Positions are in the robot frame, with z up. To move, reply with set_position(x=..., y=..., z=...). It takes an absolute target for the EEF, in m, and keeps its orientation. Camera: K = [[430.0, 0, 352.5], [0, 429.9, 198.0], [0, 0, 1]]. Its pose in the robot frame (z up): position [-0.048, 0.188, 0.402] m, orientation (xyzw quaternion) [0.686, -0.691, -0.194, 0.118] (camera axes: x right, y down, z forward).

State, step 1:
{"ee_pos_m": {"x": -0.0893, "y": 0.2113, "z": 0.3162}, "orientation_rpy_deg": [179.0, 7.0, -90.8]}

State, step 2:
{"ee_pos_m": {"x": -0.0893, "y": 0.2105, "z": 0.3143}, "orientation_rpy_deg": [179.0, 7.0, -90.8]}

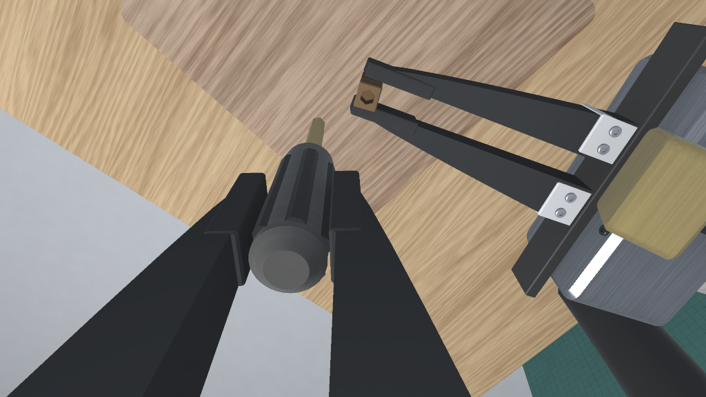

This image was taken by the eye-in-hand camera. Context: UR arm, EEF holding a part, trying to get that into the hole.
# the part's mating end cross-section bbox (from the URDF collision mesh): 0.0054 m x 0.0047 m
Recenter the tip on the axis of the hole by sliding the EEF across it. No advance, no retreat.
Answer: set_position(x=-0.0803, y=0.1918, z=0.3139)
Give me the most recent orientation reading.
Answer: [179.0, 7.0, -90.8]
